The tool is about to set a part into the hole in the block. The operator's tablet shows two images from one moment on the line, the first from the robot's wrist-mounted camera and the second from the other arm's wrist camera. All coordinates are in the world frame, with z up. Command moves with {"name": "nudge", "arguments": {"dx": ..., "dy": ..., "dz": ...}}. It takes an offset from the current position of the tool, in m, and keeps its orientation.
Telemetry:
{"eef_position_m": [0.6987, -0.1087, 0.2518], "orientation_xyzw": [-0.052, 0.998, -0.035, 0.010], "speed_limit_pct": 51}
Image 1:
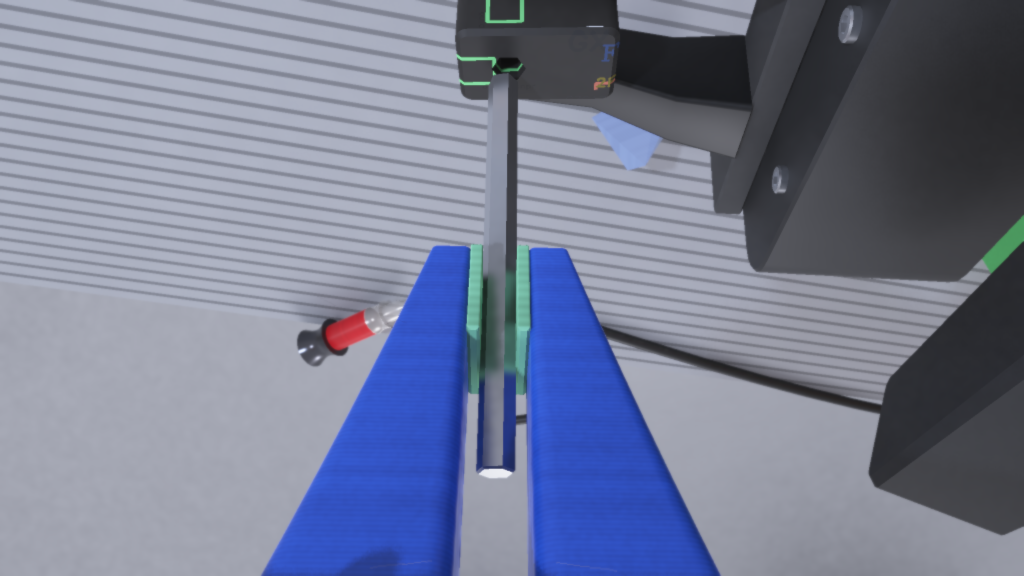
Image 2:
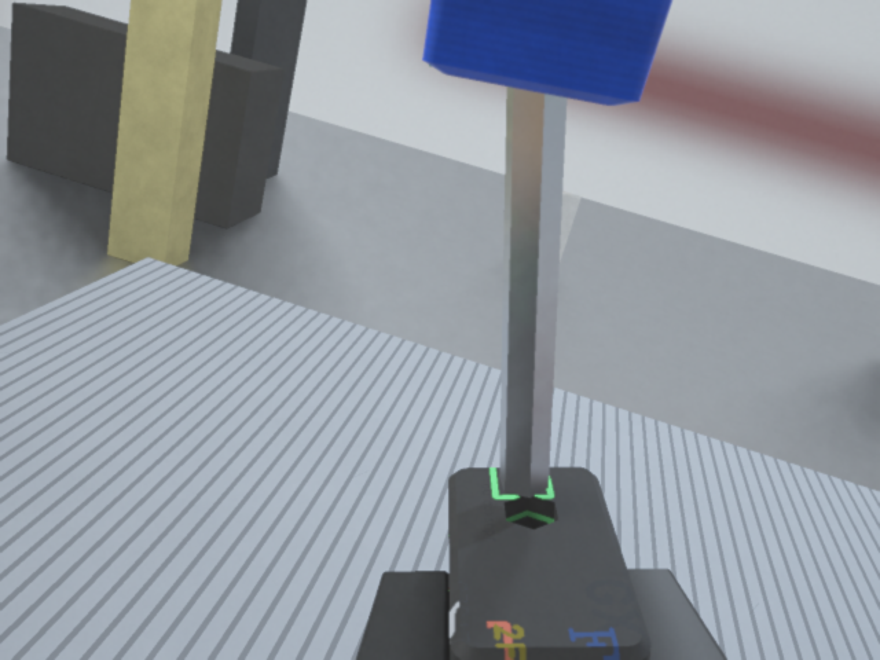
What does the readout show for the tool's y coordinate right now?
-0.1087 m
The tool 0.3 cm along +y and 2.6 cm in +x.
{"name": "nudge", "arguments": {"dx": 0.0260, "dy": 0.0030, "dz": 0.0000}}
